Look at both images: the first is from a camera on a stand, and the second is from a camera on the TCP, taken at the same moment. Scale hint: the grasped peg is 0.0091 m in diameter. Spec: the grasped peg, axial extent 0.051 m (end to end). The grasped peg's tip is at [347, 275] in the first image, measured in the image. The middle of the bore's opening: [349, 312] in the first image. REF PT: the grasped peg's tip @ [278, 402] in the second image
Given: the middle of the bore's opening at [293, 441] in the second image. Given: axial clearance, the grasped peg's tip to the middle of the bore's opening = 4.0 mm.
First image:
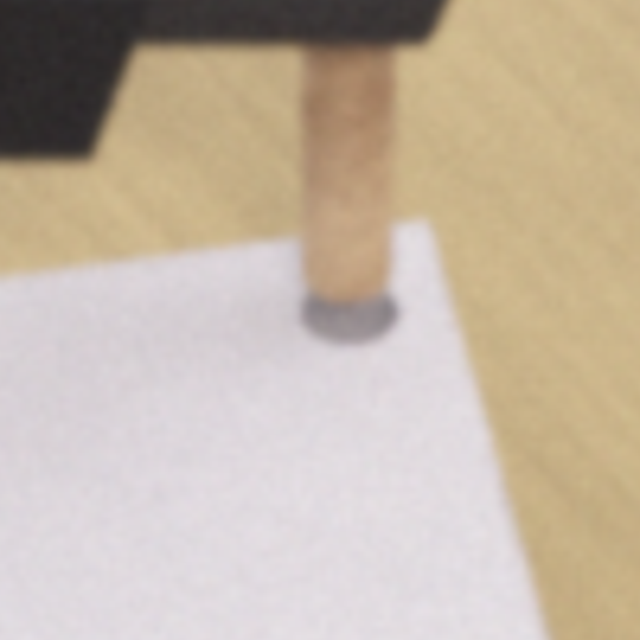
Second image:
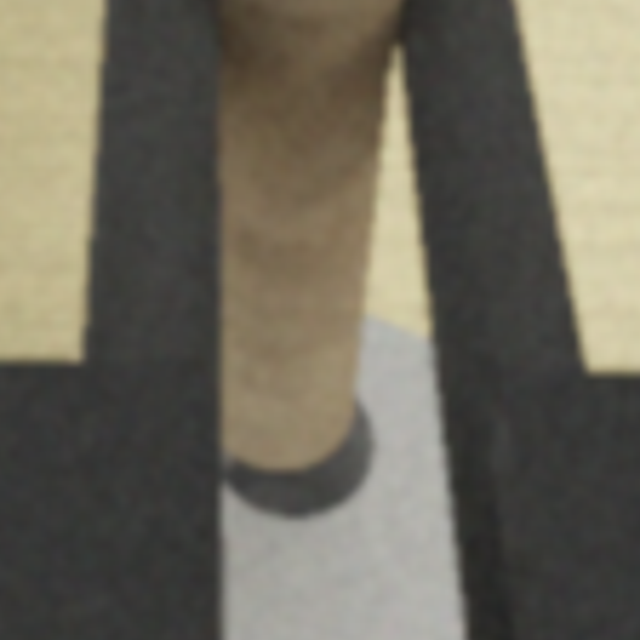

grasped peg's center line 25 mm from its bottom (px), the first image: [348, 78]
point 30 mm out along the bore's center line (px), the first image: [350, 77]
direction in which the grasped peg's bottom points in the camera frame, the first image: [0.07, 0.61, 0.79]
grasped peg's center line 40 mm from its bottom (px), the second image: [309, 9]
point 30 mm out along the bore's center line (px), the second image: [316, 169]
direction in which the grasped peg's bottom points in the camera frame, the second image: [-0.03, 0.70, 0.71]
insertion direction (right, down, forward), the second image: [-0.03, 0.70, 0.71]
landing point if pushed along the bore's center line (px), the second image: [275, 435]
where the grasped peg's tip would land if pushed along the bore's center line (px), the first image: [347, 305]
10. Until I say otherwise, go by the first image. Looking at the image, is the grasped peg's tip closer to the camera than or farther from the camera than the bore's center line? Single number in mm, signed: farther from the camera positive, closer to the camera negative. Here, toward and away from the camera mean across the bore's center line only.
1.1
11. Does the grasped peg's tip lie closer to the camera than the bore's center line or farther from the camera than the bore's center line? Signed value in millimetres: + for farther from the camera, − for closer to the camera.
1.1
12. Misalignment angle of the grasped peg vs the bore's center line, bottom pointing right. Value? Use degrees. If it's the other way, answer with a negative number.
0
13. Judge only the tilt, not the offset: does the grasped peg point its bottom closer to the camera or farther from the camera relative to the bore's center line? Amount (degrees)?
0°
